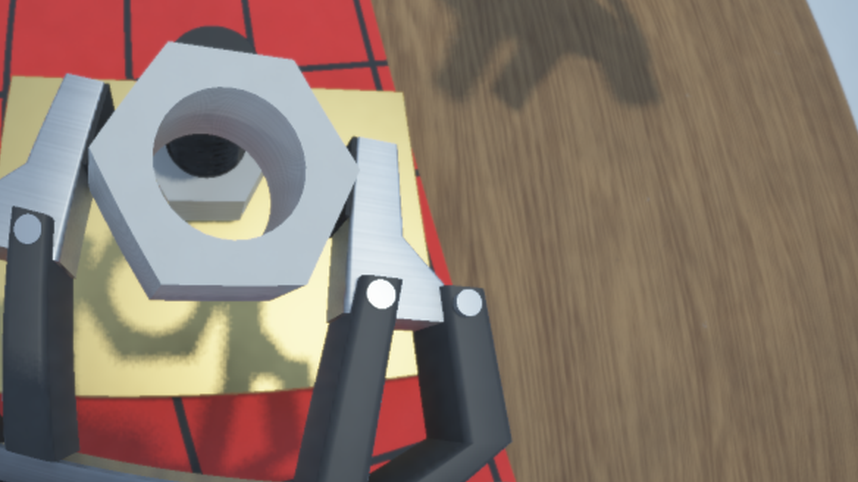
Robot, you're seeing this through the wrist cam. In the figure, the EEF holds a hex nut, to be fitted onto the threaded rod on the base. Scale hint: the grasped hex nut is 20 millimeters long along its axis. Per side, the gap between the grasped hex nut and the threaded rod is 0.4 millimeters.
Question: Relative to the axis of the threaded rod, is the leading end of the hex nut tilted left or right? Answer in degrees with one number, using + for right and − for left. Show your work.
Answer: Leading end at (206, 196)
20 mm back along its center line: (230, 161)
If it were straight, that would be at (210, 156)
The difference has a component of 21.1 px right
At about 6.36 px/mm, that's 21.1 / 6.36 = 3.3 mm
Its rear end leans asin(3.3 / 20) = 9° that way, so its leading end points left
Answer: -9

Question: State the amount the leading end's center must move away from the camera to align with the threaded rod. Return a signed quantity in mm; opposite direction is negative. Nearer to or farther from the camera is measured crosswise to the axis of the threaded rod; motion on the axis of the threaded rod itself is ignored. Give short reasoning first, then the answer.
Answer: Leading end at (206, 196), threaded rod at (213, 65)
Gap along the axis ≈ 15.4 mm
Pushed straight on, it lands at (205, 219)
Its miss has a component of 154.5 px toward the camera
Scale that way ≈ 4.23 px/mm
Offset = 154.5 / 4.23 = 36.5 mm
Answer: 36.5
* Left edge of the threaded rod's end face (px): (168, 60)
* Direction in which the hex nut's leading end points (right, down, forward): [-0.56, 0.41, 0.72]
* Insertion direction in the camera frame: [-0.41, 0.45, 0.79]
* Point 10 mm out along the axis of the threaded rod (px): (215, 42)
